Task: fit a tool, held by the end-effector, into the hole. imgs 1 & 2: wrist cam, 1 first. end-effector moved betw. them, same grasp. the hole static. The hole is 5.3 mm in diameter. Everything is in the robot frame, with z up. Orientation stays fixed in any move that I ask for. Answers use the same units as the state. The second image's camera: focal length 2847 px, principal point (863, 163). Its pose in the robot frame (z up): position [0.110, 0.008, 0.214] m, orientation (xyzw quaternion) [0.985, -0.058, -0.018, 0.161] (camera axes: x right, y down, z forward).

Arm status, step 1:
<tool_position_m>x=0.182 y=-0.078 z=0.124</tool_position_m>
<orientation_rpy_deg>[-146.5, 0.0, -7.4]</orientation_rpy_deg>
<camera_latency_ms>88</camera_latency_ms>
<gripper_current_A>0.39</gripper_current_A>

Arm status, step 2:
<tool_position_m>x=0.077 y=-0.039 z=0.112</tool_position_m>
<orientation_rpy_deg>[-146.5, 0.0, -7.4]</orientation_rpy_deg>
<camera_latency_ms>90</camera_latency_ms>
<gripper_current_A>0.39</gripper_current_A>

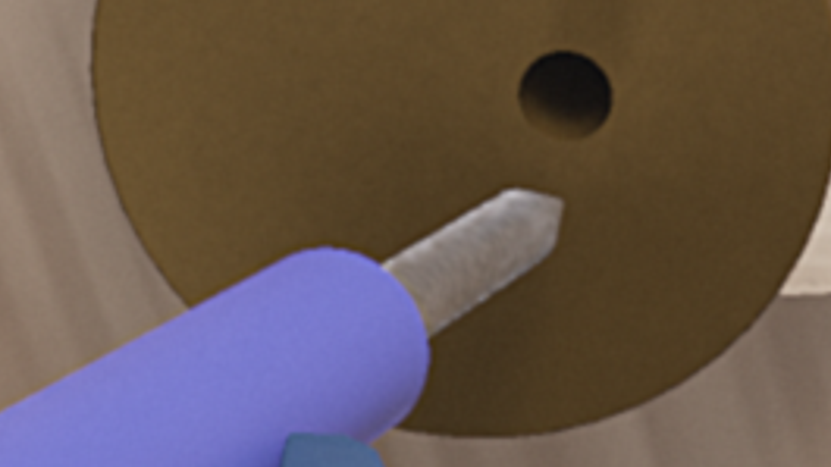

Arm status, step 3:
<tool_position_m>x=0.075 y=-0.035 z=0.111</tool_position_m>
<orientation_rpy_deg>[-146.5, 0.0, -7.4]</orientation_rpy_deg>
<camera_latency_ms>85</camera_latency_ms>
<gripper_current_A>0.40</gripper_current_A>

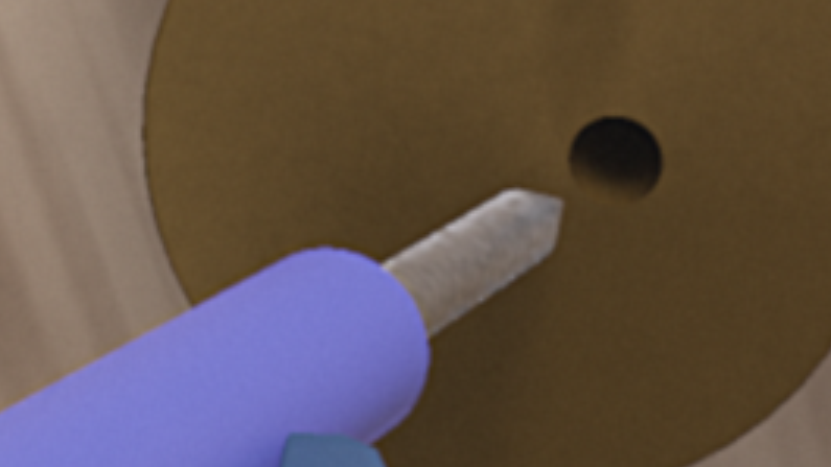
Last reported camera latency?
85 ms

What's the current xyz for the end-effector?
x=0.075 y=-0.035 z=0.111

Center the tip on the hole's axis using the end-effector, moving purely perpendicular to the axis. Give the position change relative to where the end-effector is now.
x=0.003 y=0.002 z=0.000

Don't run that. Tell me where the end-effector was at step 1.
x=0.182 y=-0.078 z=0.124

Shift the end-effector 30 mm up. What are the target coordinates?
x=0.075 y=-0.035 z=0.141
